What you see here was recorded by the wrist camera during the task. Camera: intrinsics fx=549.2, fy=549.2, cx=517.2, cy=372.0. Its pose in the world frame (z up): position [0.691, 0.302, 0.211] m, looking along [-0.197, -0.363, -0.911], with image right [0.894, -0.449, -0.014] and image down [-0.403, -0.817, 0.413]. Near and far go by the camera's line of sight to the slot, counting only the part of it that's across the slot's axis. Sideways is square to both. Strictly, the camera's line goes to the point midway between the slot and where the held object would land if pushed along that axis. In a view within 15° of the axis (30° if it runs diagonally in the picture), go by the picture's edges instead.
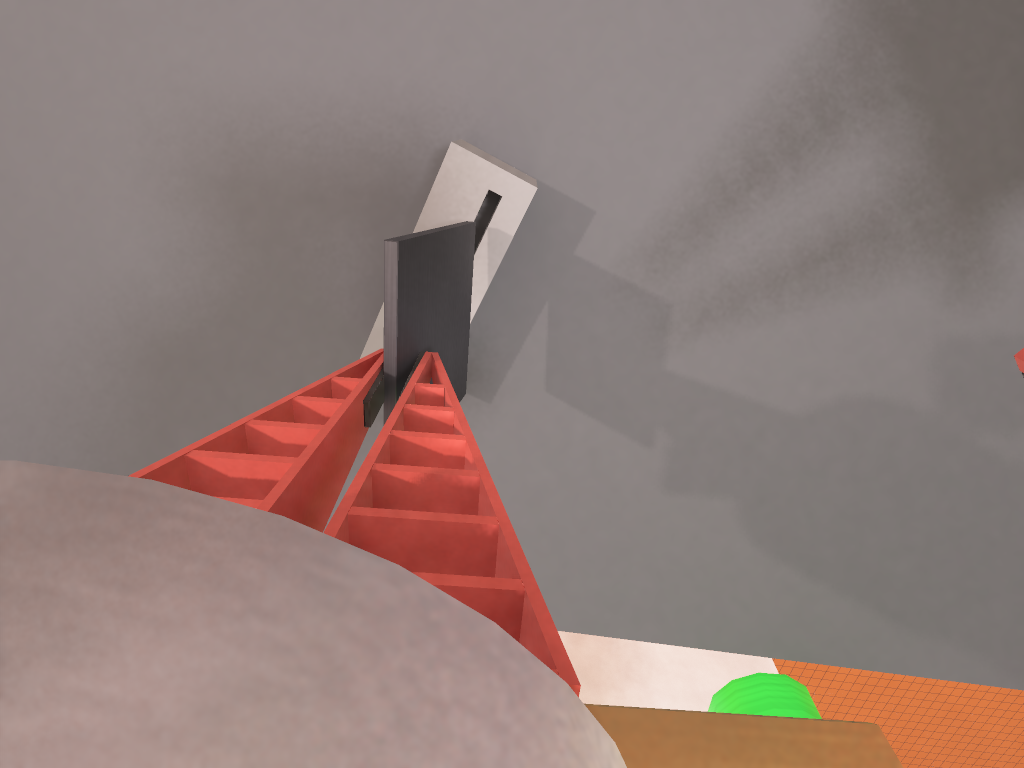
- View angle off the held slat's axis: 19.1 deg
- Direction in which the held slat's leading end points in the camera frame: [0.16, -0.31, 0.94]

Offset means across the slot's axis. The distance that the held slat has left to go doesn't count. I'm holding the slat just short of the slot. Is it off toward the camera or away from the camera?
It's off away from the camera.
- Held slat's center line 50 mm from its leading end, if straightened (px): (446, 375)
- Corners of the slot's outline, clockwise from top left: (488, 189), (502, 196), (429, 350), (416, 344)
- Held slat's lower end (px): (466, 311)

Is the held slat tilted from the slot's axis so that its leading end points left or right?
Right
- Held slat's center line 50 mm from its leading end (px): (415, 355)
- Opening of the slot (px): (457, 274)

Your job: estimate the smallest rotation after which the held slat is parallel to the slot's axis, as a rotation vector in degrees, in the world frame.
[9, 5, 0]

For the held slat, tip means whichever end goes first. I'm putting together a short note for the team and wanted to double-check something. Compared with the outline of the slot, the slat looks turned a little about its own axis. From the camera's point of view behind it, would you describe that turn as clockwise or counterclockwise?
Counterclockwise

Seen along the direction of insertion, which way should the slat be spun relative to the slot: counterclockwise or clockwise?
It should be spun clockwise.

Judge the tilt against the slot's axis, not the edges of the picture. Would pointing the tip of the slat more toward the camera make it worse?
No

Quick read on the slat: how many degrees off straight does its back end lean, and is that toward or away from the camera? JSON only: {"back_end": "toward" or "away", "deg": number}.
{"back_end": "toward", "deg": 2.1}

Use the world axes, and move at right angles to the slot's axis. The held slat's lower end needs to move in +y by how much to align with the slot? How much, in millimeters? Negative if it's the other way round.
+10.4

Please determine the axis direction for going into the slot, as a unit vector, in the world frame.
[0.00, 0.00, -1.00]
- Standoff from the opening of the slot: 10.2 mm

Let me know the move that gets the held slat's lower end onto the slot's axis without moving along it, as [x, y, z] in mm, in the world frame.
[1.0, 10.4, 0.0]
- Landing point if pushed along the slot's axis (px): (469, 302)
